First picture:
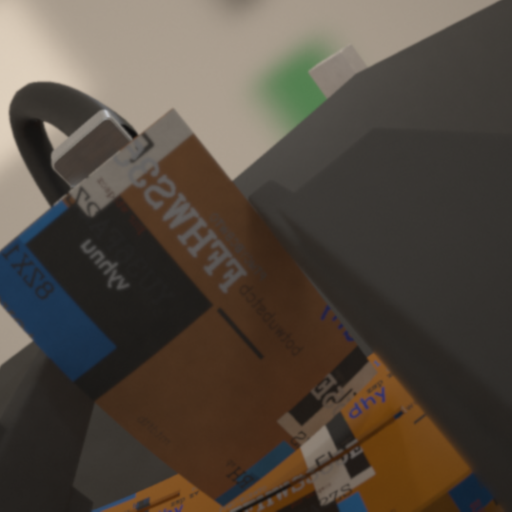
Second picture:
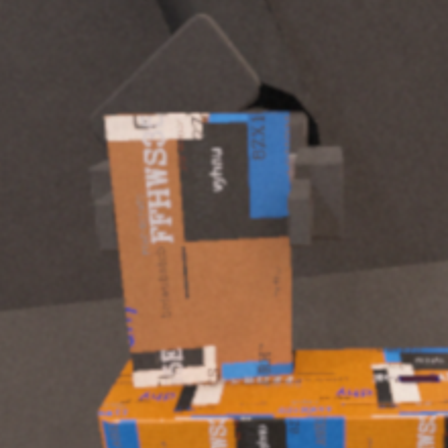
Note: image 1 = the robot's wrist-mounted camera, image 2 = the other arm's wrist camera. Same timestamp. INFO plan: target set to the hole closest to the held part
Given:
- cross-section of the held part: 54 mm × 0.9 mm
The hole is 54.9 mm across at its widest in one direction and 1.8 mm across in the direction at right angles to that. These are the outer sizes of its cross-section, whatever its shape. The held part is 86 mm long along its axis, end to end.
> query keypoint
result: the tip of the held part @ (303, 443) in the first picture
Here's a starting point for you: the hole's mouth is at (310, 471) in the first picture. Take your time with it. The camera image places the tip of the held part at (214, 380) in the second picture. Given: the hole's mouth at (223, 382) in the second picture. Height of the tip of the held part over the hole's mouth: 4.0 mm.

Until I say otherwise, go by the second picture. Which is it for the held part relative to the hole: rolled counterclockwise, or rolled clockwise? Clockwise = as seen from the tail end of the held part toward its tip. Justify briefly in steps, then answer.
Across its tip, its midline runs from (138, 386) to (287, 374)
Matched to the hole, that would run from (140, 380) to (289, 380)
So it's rolled about 13° counterclockwise
Answer: counterclockwise
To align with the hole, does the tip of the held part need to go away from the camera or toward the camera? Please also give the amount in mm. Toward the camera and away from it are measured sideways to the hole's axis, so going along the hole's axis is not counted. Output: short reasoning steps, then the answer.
The second picture: tip at (214, 380), hole at (223, 382)
The first picture: tip at (303, 443), hole at (310, 471)
Let g be the gap along the axis, d the offset away from the second picture's camera, and s the offset to the right in the second picture
s ≈ -3.1 mm
In the second picture it looks 0.9 mm out along the axis: 0.91 g + 0.42 d = 0.9
In the first picture it looks 7.1 mm out along the axis: 0.69 g - 0.71 d + 0.09 s = 7.1
Solving: g = 4.0 mm, d = -6.5 mm
Answer: away, 6.5 mm
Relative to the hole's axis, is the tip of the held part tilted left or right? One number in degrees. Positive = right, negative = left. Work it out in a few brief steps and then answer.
Tip at (214, 380)
50 mm back along its center line: (206, 235)
If it were straight, that would be at (201, 236)
The difference has a component of 4.8 px right
At about 3.19 px/mm, that's 4.8 / 3.19 = 1.5 mm
Its tail end leans asin(1.5 / 50) = 2° that way, so its tip points left
Answer: -2
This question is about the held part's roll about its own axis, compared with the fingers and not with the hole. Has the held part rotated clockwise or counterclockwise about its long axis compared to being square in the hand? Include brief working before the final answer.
Across its tip, its midline runs from (138, 386) to (287, 374)
Square in the fingers, that would run from (140, 380) to (289, 380)
So it's rolled about 13° counterclockwise
Answer: counterclockwise
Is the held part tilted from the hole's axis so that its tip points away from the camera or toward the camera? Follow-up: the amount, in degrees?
toward, 1 degree
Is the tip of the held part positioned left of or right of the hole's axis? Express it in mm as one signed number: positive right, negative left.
-3.1
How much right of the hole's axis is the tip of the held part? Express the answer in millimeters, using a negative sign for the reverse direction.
-3.1
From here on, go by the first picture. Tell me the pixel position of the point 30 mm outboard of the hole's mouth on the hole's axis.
(246, 406)
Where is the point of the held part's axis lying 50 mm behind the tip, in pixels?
(183, 320)
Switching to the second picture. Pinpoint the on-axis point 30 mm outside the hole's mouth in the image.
(216, 301)
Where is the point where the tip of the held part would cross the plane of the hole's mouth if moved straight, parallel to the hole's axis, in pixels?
(215, 390)
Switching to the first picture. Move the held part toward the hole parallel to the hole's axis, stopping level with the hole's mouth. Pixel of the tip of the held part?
(310, 451)
